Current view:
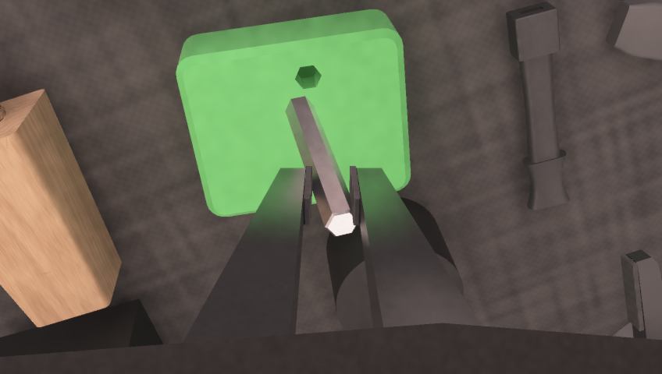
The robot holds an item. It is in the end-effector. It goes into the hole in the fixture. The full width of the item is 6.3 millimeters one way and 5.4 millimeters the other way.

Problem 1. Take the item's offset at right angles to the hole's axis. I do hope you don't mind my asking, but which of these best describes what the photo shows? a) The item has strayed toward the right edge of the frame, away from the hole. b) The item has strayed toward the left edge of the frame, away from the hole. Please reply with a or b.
b

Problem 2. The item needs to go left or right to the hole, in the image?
Right

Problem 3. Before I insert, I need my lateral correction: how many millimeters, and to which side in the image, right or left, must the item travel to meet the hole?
3 mm, right

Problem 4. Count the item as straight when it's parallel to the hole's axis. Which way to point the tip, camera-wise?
Away from the camera.

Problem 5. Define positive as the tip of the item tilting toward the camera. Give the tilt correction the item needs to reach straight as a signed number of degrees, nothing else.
-10

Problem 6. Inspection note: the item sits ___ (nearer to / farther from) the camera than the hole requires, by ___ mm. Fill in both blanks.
Nearer to, 2 mm

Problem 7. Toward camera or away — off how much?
2 mm toward the camera.

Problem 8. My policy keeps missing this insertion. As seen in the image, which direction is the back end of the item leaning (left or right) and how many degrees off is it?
Right, 6 degrees

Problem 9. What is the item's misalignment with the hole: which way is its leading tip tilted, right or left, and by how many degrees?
Left, 6 degrees

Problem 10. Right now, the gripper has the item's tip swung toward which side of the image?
Left
